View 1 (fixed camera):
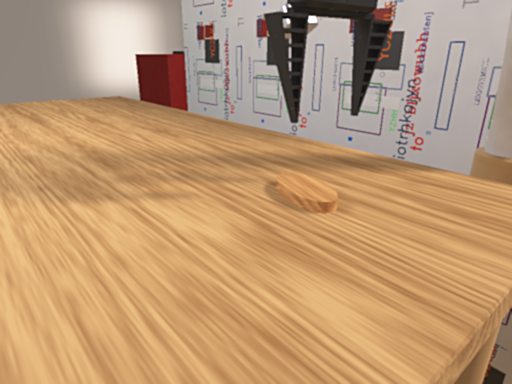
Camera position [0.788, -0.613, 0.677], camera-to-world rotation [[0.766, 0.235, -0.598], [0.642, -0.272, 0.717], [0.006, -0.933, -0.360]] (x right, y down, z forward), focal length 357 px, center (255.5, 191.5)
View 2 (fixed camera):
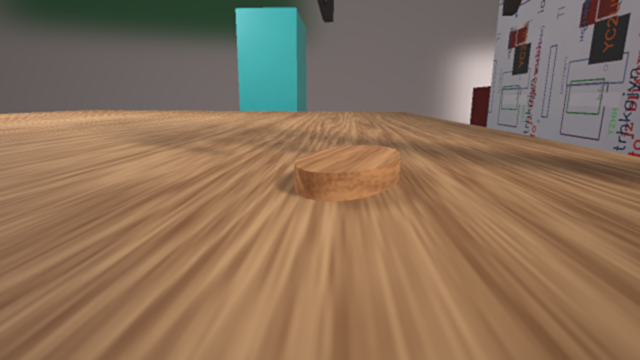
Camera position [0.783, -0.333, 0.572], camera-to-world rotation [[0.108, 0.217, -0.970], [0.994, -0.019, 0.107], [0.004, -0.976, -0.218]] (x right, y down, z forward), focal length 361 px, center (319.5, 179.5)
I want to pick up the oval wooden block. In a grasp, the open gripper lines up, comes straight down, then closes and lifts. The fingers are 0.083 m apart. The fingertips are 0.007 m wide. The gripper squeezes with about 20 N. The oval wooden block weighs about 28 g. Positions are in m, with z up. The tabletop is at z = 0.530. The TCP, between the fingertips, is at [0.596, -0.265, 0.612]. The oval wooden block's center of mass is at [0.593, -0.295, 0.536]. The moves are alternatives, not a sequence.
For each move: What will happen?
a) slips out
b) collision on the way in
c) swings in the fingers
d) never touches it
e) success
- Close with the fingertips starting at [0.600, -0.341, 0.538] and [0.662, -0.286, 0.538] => a
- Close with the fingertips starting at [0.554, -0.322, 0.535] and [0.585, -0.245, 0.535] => e
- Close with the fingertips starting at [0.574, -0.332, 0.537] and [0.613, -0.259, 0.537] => e
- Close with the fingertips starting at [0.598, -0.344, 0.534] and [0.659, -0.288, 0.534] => a
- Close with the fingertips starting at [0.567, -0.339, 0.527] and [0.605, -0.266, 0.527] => b
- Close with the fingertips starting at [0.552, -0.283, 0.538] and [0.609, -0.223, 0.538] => b
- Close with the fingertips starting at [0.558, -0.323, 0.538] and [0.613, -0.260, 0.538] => e
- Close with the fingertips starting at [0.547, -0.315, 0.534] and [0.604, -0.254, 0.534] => e
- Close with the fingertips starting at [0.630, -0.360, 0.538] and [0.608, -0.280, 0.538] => b
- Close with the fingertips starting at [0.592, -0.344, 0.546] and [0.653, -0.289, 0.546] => d
